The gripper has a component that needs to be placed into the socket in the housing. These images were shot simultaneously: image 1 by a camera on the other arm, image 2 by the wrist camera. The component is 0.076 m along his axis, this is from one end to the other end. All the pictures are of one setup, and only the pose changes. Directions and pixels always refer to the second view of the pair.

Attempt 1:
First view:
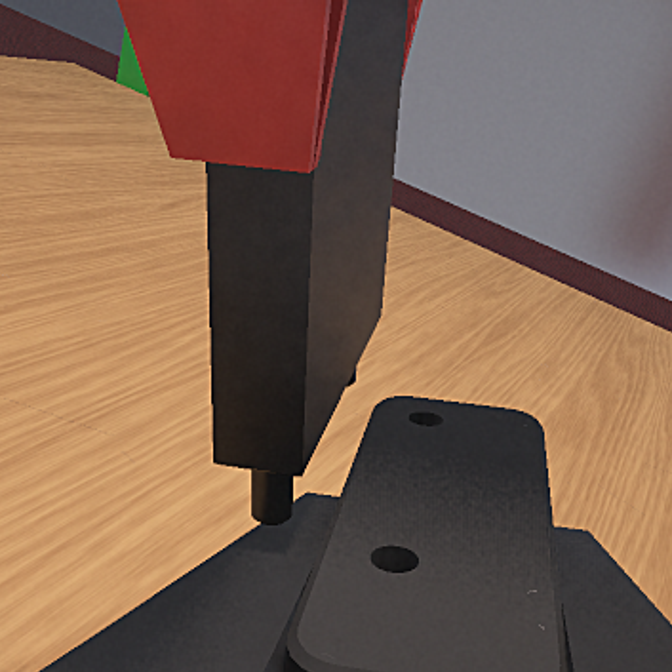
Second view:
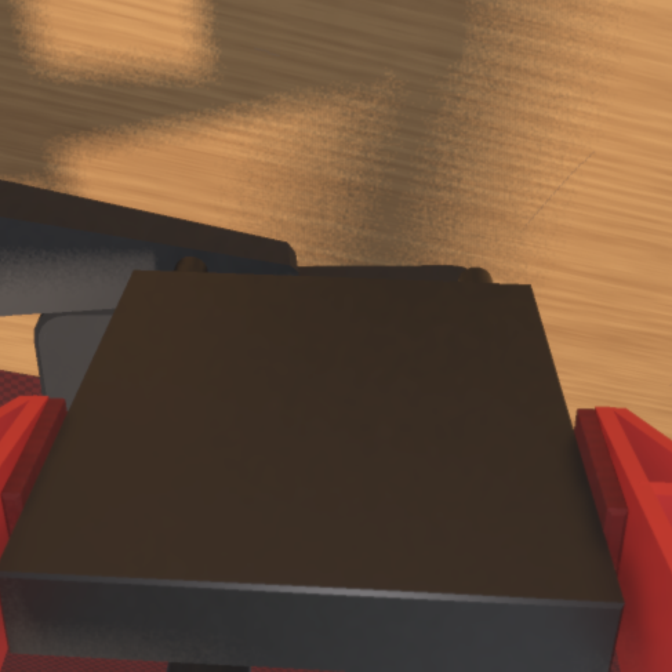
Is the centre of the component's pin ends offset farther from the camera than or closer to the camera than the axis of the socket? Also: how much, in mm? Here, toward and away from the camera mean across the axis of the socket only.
17.2 mm closer
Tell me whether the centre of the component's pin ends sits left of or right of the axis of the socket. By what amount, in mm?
5.5 mm right
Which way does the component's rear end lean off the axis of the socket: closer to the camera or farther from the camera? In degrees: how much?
1 degree farther
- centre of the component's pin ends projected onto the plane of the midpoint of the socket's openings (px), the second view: [332, 271]

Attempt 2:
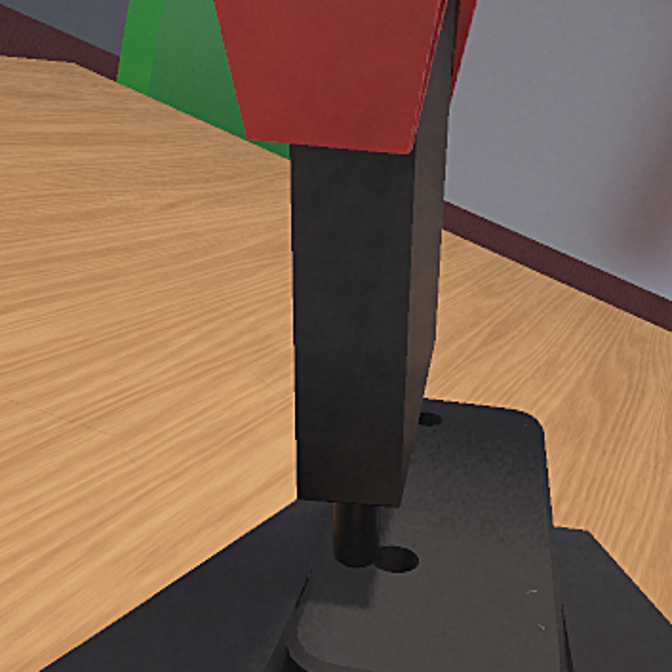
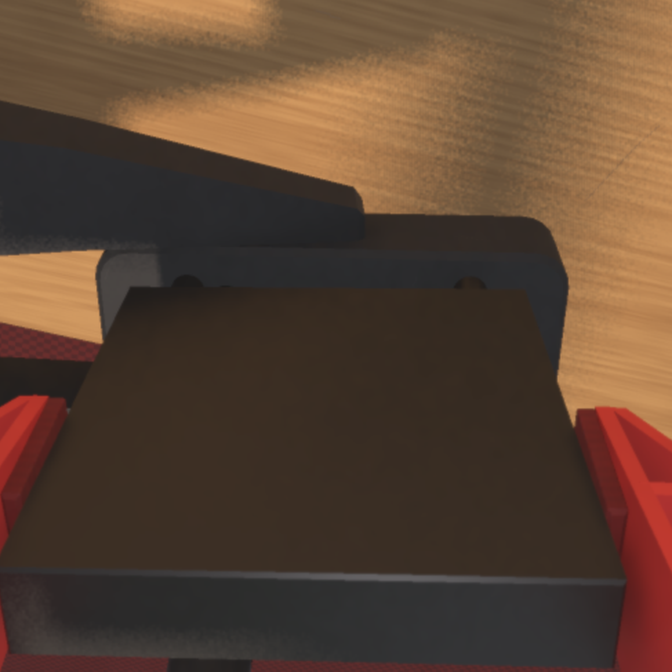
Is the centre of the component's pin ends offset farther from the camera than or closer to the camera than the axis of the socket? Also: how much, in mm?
4.3 mm closer
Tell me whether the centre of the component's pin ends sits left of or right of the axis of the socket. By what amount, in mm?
6.1 mm left
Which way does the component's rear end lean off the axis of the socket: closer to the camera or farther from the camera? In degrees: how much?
3 degrees closer
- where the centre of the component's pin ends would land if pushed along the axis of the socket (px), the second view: [328, 280]
